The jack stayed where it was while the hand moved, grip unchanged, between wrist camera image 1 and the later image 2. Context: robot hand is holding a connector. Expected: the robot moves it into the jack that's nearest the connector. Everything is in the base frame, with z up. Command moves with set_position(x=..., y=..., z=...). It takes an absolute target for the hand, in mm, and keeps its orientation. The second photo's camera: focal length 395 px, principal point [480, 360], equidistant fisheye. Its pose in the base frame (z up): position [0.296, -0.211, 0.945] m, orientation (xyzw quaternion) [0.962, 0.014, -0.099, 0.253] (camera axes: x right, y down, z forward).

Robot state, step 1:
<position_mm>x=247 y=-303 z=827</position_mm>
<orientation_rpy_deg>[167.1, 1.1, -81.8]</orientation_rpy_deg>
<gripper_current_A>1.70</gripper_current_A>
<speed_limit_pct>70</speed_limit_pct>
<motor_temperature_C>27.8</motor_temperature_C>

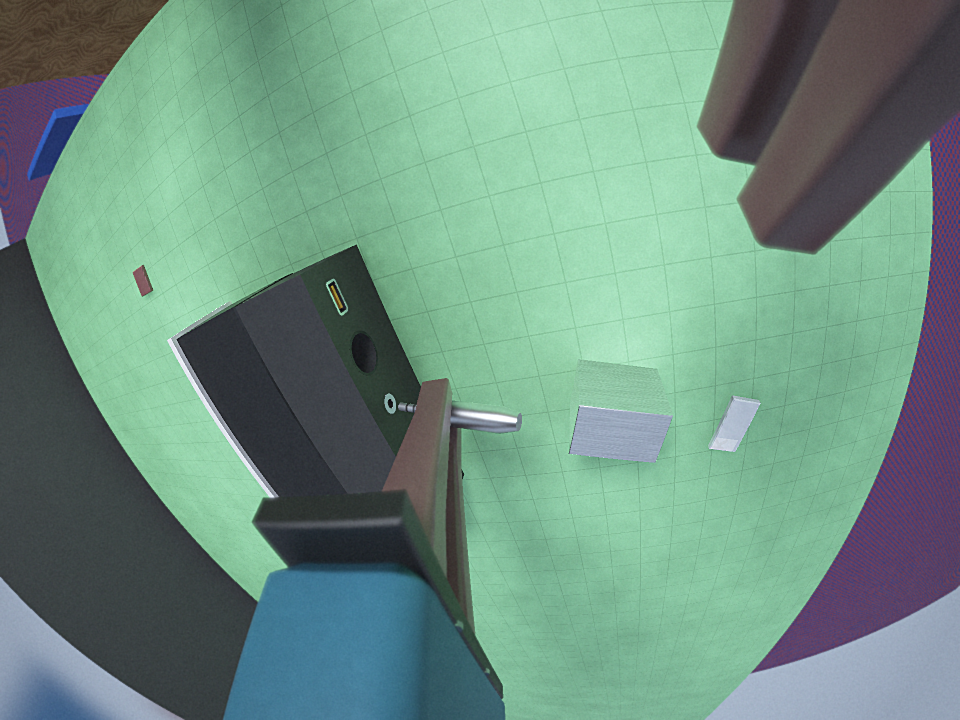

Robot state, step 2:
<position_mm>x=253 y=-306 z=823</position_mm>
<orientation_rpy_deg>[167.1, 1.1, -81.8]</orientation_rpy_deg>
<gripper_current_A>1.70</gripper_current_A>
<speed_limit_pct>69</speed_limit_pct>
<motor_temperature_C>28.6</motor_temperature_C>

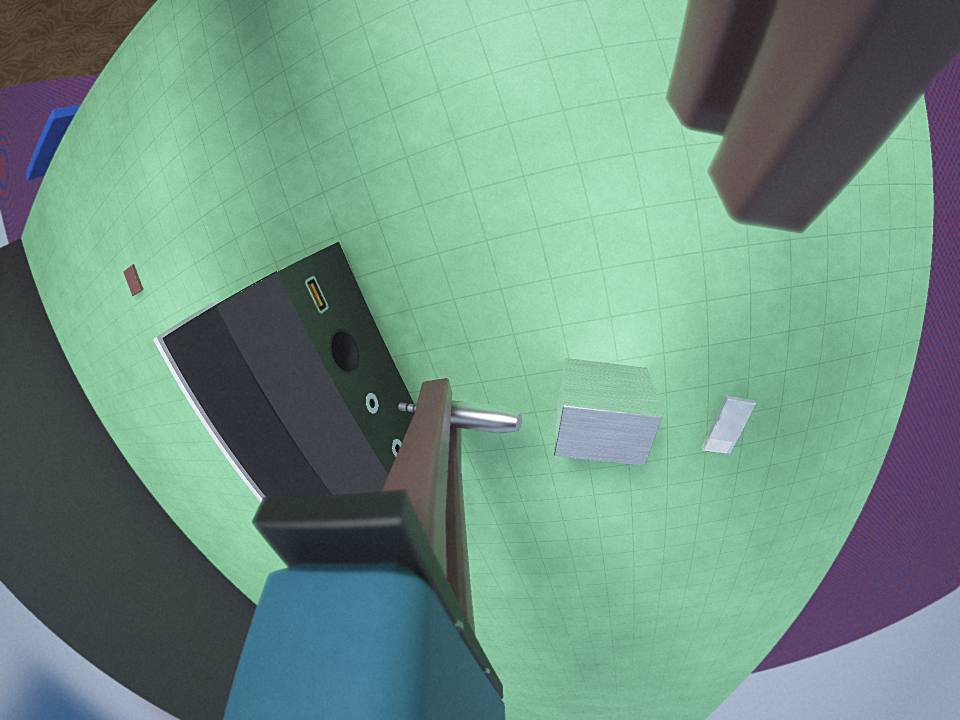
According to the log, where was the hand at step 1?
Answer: x=247 y=-303 z=827
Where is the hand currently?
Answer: x=253 y=-306 z=823
